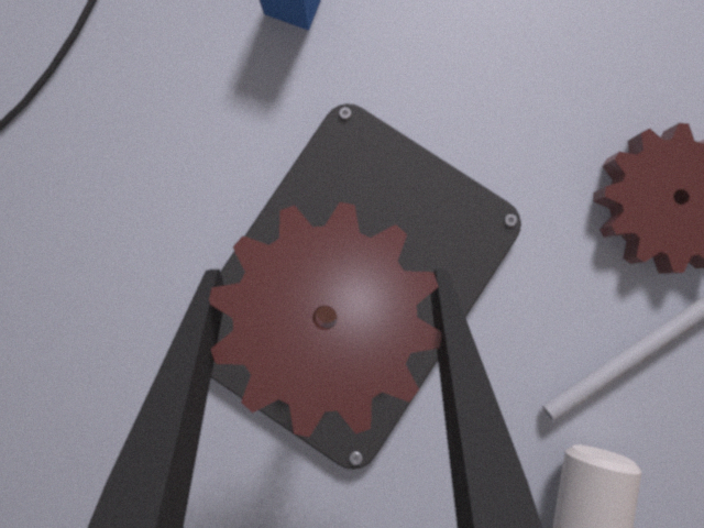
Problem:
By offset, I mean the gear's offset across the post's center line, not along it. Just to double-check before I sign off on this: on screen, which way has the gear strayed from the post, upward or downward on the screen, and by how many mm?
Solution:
Downward, 1 mm
